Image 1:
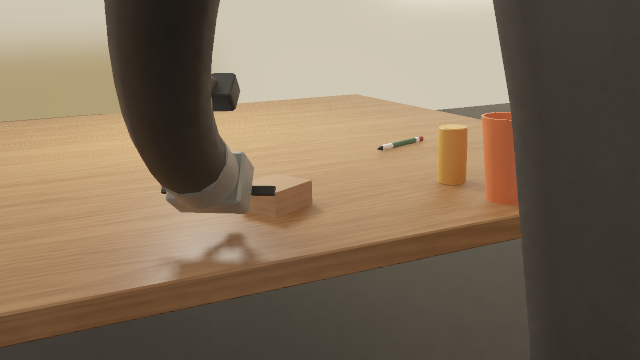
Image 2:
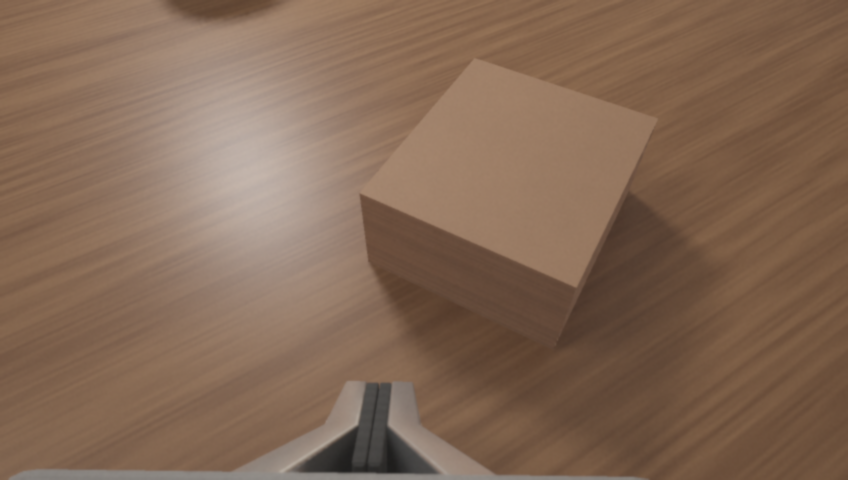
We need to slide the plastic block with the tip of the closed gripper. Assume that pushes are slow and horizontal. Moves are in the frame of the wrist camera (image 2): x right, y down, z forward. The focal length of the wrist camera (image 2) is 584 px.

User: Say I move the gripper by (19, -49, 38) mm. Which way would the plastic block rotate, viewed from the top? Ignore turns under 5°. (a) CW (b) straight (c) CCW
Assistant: a

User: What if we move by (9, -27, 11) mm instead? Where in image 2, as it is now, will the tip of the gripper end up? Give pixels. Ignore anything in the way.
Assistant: (420, 275)

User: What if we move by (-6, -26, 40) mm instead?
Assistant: (370, 273)

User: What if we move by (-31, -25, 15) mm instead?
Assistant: (253, 282)

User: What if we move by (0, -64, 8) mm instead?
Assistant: (382, 115)

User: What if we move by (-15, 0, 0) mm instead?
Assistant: (311, 406)

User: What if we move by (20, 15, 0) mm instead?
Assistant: (473, 475)
